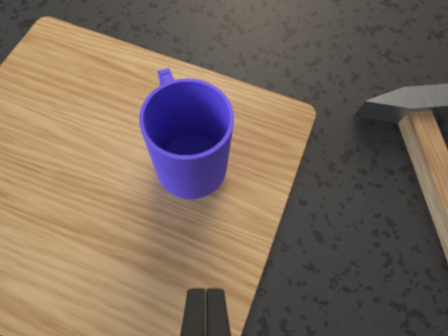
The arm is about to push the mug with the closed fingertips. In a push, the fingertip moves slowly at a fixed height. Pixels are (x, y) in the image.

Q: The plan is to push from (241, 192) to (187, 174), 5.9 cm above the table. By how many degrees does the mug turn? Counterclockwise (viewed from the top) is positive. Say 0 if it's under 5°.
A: -12
